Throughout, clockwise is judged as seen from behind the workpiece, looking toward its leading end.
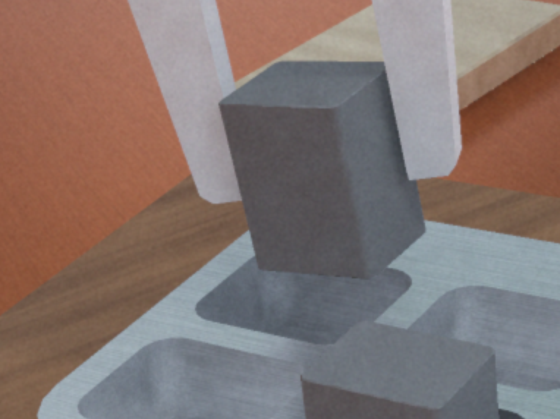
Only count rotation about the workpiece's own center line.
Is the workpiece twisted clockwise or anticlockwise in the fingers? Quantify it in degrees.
22° clockwise
